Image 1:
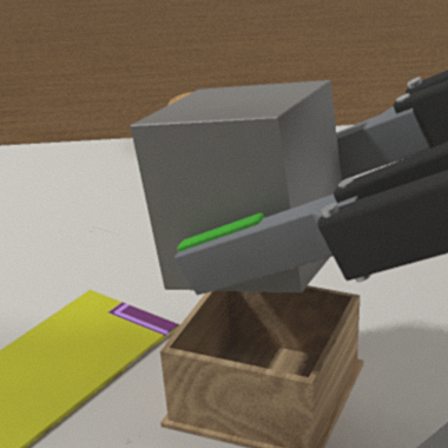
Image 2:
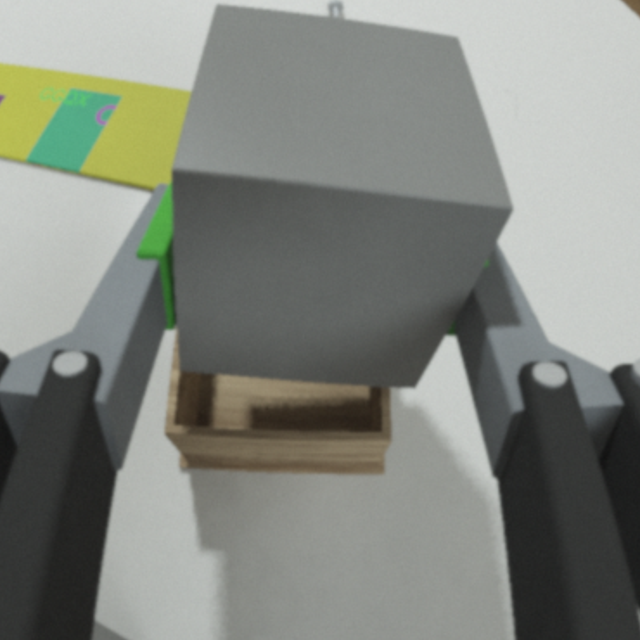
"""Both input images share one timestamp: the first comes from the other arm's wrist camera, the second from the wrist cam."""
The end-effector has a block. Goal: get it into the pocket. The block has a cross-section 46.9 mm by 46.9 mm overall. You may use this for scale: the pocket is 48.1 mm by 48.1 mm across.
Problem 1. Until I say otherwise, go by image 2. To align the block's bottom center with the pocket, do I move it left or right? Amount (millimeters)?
5.1 mm left
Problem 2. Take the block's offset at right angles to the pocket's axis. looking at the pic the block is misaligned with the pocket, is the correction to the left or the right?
to the left
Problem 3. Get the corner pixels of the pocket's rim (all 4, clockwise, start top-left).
(194, 247), (377, 251), (382, 432), (173, 425)
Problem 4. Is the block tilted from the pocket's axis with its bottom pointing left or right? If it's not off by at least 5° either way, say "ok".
left
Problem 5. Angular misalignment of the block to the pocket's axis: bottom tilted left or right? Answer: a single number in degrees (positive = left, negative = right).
8.1
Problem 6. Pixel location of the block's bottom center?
(301, 287)
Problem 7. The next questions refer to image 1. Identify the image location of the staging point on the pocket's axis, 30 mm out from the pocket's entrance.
(261, 244)
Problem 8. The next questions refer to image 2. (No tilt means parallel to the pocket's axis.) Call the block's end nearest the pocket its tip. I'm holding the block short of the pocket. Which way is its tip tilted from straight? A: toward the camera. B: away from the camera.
A
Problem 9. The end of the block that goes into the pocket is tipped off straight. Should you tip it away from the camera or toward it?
away
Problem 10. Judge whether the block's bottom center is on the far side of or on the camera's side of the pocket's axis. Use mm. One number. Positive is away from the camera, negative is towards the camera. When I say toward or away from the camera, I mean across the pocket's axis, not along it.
2.6
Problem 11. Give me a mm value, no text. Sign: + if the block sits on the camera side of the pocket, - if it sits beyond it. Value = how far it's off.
-2.6
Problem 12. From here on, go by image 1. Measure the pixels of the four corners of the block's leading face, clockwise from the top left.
(164, 290), (224, 237), (347, 237), (302, 293)
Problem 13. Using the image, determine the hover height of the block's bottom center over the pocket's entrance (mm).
19.7
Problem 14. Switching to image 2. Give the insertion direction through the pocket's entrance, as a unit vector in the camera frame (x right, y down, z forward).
[-0.01, 0.53, 0.85]
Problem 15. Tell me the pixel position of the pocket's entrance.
(281, 334)
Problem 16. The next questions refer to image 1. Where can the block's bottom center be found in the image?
(259, 262)
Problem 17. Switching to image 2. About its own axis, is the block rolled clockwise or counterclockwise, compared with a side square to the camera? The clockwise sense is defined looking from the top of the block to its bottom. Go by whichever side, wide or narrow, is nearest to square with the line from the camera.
counterclockwise
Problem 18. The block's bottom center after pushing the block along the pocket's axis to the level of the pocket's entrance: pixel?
(301, 324)
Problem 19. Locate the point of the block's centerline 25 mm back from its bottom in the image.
(318, 207)
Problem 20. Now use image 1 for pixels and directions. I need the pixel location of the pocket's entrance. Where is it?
(264, 321)
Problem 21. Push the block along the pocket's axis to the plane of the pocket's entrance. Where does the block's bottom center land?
(261, 311)
